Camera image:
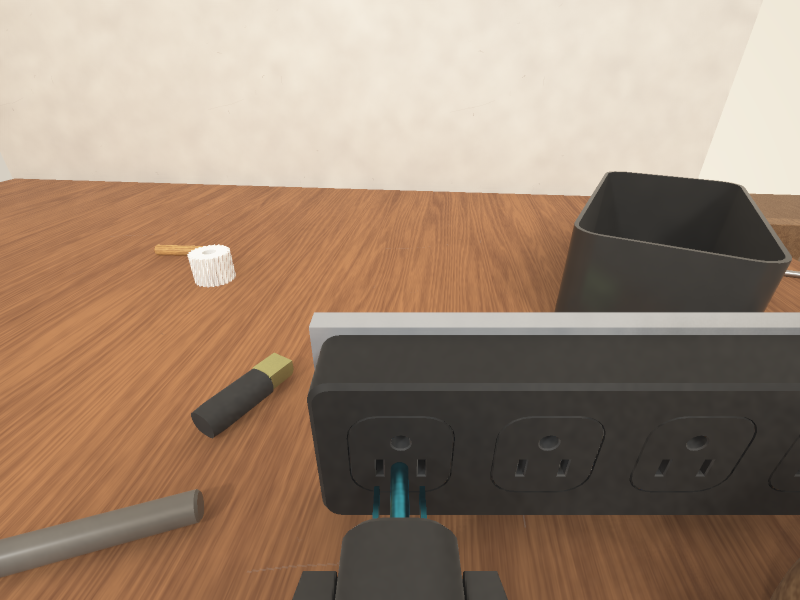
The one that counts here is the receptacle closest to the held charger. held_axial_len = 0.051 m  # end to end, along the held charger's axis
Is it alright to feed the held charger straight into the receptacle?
Yes. It's lined up and straight, so push it straight in.
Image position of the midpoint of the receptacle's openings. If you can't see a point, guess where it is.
(400, 456)
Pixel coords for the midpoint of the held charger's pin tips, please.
(399, 480)
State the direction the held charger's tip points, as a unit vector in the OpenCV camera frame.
[0.00, -0.49, 0.87]
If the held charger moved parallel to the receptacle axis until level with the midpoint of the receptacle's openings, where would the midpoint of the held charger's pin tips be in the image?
(399, 456)
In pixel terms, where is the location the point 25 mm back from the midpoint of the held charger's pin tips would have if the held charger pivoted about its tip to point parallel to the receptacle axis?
(399, 579)
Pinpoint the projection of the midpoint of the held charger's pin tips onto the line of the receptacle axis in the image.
(400, 480)
